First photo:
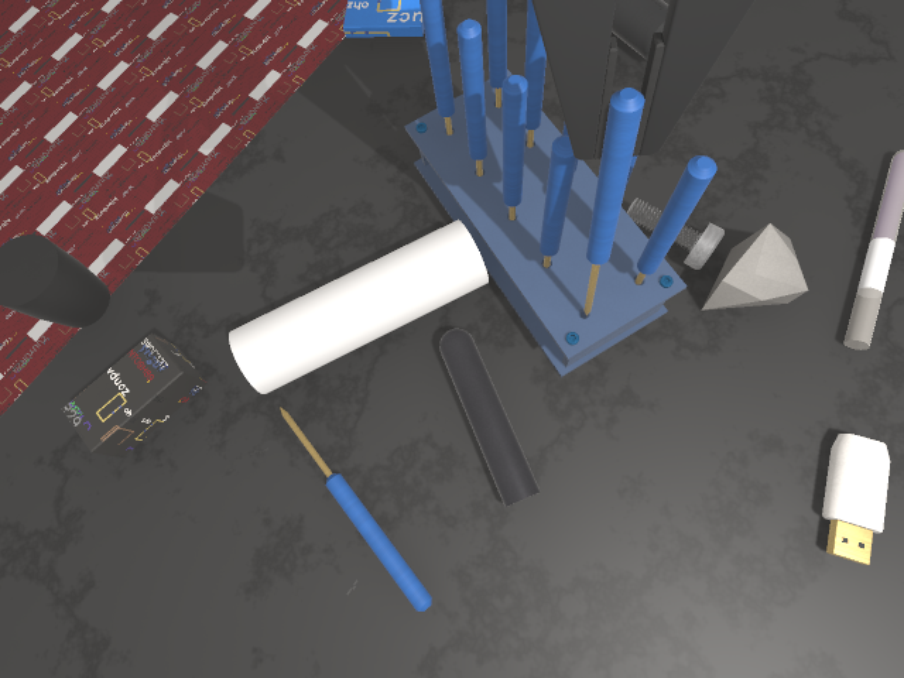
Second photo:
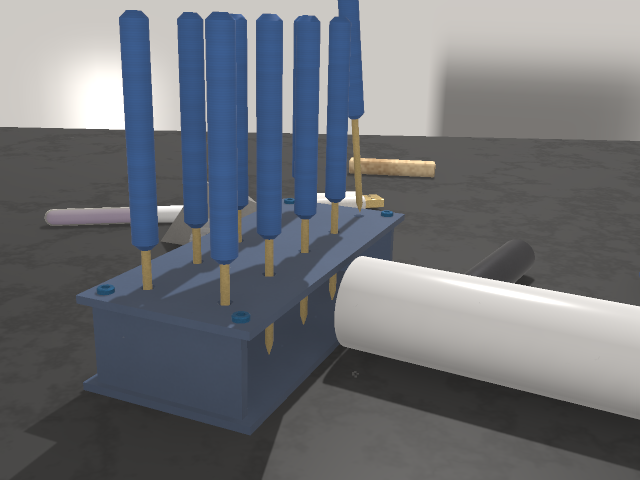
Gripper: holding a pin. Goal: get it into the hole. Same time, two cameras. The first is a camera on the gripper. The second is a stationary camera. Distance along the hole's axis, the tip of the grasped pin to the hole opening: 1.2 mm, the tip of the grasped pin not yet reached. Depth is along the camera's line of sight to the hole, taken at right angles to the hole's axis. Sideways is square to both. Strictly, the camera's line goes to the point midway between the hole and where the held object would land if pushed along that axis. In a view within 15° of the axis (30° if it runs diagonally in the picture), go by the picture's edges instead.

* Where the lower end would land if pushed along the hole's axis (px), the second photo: (359, 215)

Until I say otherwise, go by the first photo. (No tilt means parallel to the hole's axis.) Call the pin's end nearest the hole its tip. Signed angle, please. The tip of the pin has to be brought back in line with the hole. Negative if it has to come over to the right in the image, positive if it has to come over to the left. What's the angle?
5°

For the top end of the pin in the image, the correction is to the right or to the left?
right
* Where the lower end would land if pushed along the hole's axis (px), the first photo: (586, 316)

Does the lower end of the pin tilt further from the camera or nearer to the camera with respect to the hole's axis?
Nearer

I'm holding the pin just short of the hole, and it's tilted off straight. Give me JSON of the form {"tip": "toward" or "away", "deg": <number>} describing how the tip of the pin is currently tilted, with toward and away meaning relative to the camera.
{"tip": "toward", "deg": 7}
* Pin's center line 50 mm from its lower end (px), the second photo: (352, 82)
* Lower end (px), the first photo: (586, 314)
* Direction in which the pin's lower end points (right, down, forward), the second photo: [0.07, 0.92, 0.40]
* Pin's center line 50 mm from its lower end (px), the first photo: (602, 233)
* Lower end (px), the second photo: (360, 212)
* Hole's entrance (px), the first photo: (584, 313)
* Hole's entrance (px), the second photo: (359, 216)
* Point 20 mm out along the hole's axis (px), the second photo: (361, 164)
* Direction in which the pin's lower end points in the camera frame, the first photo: [0.12, 0.44, 0.89]
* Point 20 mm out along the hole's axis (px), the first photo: (591, 293)
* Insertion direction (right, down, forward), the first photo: [0.09, 0.31, 0.95]
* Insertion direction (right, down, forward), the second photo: [-0.02, 0.96, 0.29]

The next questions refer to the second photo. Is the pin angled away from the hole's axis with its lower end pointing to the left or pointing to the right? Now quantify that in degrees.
Right, 5°

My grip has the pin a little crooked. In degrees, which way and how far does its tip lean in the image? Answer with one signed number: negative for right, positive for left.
-5°
